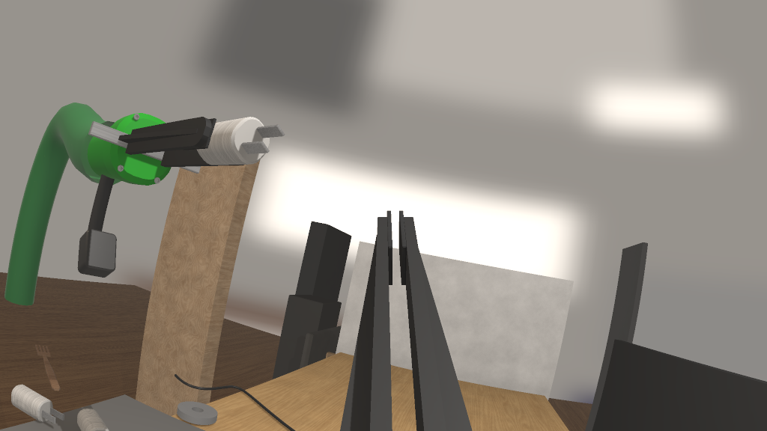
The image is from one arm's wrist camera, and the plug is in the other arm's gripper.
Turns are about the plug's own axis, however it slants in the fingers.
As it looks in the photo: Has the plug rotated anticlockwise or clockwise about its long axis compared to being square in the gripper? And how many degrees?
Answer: Clockwise, 30°
